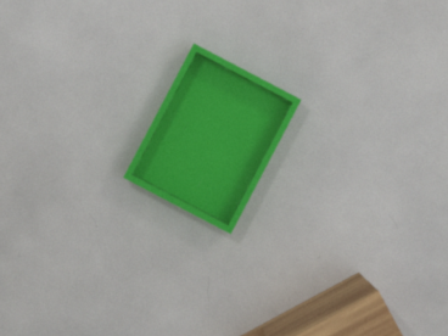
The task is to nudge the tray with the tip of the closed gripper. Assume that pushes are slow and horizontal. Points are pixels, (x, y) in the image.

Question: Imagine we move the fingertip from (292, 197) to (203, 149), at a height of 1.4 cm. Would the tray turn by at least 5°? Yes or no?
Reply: Yes
